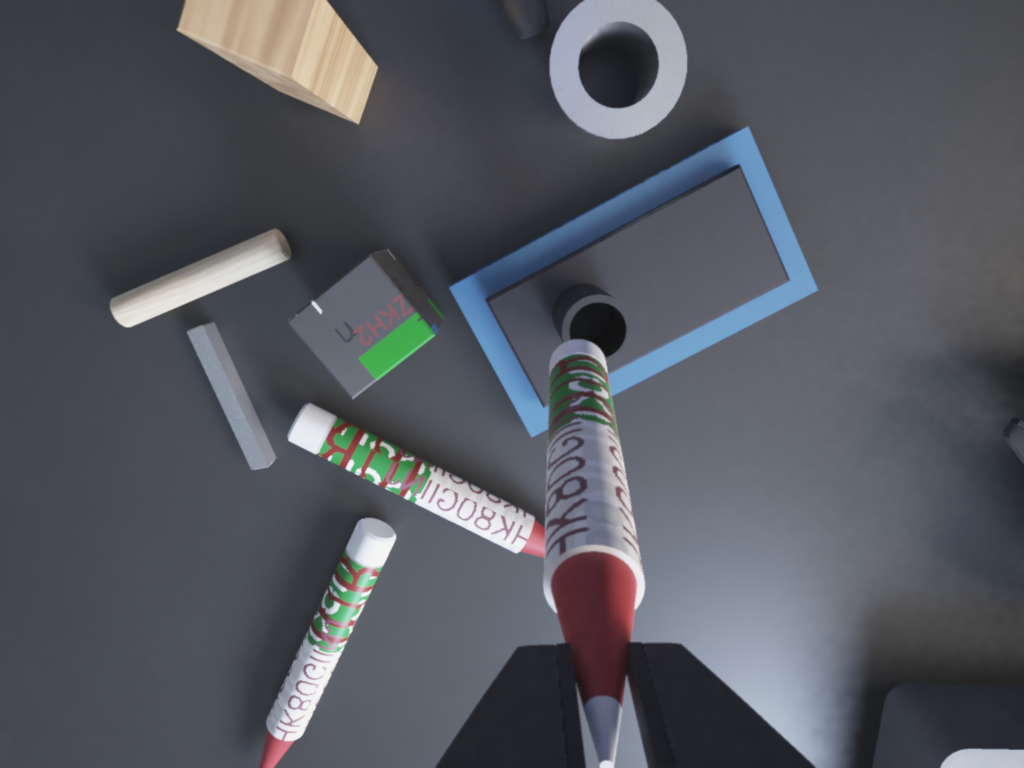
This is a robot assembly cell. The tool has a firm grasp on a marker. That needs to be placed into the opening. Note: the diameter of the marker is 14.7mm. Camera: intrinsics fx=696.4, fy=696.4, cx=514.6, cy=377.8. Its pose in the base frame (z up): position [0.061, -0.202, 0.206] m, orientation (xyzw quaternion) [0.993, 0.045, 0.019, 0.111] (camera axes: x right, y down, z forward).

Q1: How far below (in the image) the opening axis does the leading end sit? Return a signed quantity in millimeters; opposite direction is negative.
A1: 7.3
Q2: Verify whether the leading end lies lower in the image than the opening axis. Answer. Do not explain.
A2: Yes
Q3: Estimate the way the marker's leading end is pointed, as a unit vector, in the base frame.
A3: [0.07, 0.17, -0.98]
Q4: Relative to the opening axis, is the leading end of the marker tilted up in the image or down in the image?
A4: Up
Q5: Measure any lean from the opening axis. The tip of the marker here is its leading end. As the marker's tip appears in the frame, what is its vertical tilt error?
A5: Tip tilted up
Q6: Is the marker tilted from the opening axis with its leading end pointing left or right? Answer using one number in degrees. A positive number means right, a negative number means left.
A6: 5
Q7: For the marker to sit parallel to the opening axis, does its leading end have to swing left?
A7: Yes
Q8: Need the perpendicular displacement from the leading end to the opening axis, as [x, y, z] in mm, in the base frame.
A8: [6.0, 7.9, 0.0]
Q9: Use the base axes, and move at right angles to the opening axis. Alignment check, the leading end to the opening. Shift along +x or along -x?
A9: +x
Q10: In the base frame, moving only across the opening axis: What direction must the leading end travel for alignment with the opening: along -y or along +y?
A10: +y
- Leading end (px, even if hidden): (577, 364)
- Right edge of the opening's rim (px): (626, 330)
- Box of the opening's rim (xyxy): [569, 302, 626, 358]
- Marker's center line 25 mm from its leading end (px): (580, 403)
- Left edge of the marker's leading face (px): (553, 363)
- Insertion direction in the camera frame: [-0.03, -0.22, 0.97]
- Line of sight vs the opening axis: 12°
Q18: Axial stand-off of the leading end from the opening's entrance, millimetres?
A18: Can't tell exactly when looking along the axis: probably 0 to 19 mm. A side view would help.
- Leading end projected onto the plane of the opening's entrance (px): (573, 357)
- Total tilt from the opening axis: 11°
